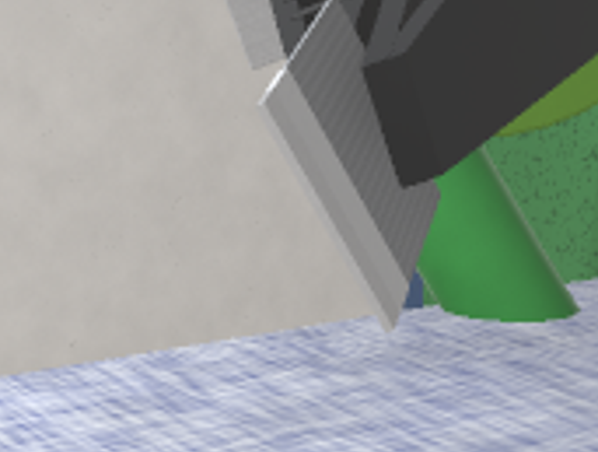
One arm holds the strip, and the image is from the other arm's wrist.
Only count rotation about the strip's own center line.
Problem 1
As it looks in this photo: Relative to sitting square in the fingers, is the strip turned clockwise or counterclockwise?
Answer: Counterclockwise
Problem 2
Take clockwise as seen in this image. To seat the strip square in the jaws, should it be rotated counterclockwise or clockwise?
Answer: Clockwise
